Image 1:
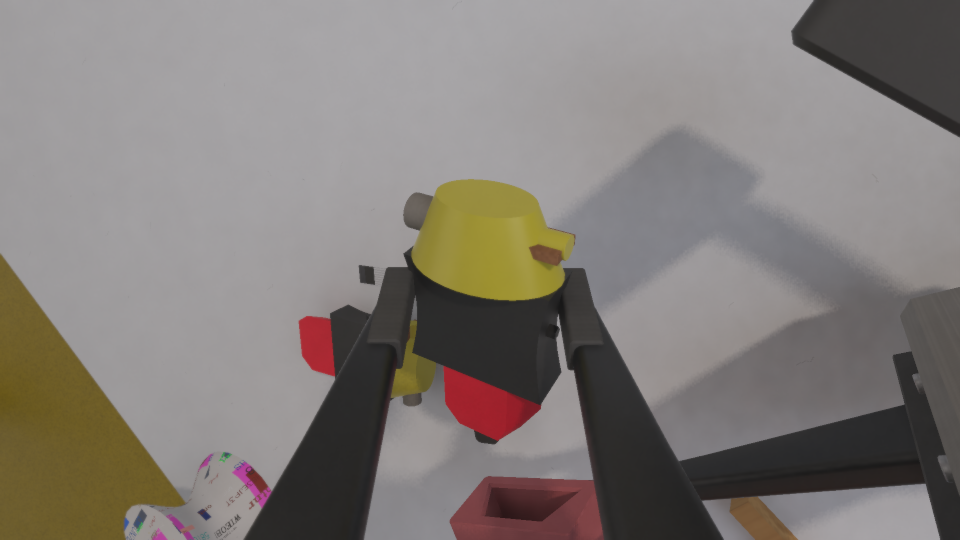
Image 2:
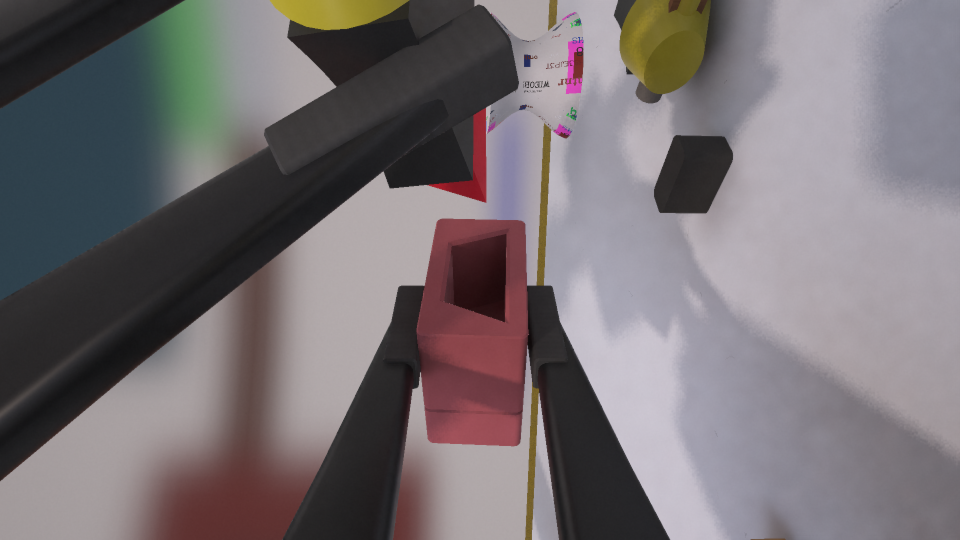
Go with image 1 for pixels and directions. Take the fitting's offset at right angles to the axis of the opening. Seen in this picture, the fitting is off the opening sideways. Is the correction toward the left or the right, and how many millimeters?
Toward the right, 2.2 mm
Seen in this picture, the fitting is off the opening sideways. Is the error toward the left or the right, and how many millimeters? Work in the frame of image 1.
Toward the left, 2.2 mm
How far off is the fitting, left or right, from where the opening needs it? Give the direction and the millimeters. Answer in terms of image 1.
2.2 mm left
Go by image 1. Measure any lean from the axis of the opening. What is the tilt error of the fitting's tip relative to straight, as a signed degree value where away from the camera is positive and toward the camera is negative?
+27.4°
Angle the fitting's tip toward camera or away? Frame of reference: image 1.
toward
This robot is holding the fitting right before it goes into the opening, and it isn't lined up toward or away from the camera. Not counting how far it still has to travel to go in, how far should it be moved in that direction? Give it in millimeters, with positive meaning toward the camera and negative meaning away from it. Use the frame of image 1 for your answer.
-1.3 mm
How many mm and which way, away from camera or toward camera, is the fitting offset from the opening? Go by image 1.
1.3 mm toward the camera.
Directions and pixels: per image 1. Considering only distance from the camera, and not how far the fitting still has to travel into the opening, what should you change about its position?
Move it farther from the camera
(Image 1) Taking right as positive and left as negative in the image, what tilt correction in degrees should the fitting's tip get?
14.5°
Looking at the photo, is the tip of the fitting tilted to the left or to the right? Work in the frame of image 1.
To the left.
